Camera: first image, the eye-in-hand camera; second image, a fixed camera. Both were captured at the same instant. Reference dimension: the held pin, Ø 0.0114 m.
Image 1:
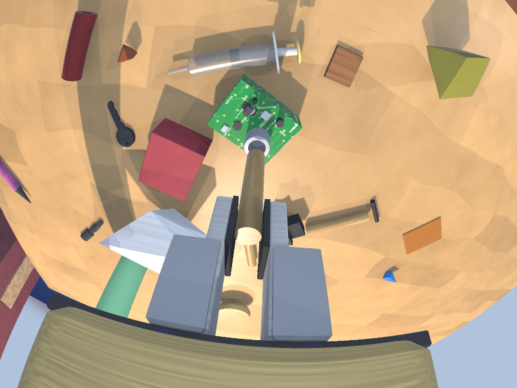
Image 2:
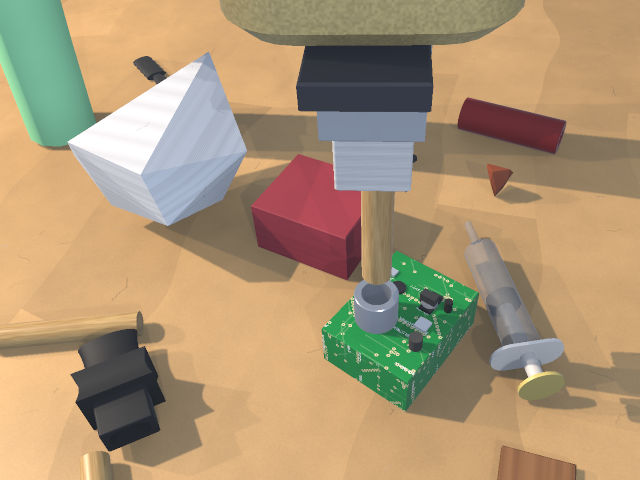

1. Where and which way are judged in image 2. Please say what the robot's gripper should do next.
It's lined up and straight, so guide it straight in.
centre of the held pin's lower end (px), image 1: [256, 156]
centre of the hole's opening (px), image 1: [256, 148]
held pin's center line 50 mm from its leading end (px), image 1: [250, 208]
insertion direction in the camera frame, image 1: [0.06, -0.62, 0.78]
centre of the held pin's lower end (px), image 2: [376, 273]
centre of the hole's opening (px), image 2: [376, 293]
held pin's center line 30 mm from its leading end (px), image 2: [377, 217]
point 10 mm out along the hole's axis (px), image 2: [376, 276]
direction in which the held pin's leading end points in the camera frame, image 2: [0.06, 0.70, 0.71]
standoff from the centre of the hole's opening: 12 mm
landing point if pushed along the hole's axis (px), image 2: [376, 293]
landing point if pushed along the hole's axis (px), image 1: [256, 148]
